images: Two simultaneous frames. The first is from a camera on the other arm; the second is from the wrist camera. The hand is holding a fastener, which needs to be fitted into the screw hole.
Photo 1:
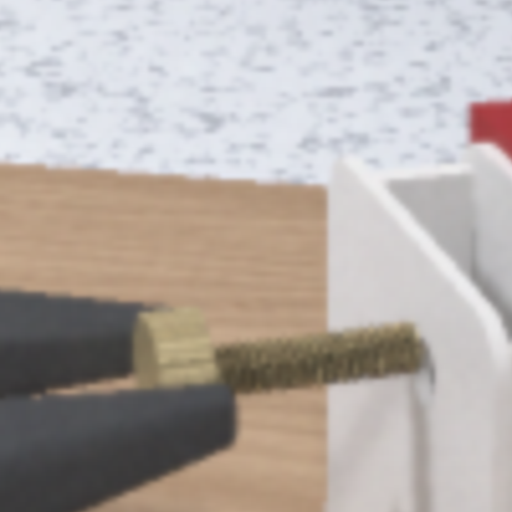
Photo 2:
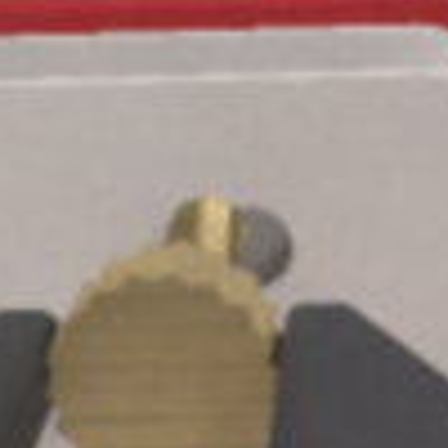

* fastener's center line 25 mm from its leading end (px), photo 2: (170, 359)
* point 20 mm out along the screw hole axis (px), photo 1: (242, 397)

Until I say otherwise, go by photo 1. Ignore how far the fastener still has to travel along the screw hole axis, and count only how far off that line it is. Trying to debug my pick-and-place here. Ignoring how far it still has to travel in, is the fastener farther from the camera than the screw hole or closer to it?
Farther

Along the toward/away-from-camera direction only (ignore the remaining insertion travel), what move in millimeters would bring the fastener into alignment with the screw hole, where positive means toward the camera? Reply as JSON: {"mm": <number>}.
{"mm": 1.8}
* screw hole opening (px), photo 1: (424, 373)

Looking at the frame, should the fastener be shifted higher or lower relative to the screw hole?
Lower
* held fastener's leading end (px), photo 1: (414, 347)
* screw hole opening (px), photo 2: (246, 251)
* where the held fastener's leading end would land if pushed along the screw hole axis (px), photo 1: (415, 347)
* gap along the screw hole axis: 0.0001 m
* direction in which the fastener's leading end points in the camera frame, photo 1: [0.96, -0.12, 0.27]
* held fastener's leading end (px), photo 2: (207, 230)
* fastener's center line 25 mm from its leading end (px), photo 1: (186, 376)
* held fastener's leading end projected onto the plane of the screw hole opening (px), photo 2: (207, 230)
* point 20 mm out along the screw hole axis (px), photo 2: (225, 353)

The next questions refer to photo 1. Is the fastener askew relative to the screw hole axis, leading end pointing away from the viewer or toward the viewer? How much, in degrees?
0°

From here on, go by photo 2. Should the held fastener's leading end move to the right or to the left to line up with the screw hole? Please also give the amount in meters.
right, 0.0033 m
